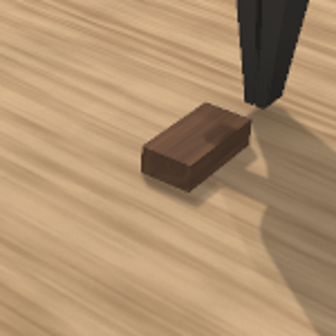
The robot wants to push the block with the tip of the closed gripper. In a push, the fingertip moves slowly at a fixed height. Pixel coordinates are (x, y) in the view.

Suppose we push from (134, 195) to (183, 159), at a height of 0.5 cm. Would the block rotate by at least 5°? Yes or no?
No
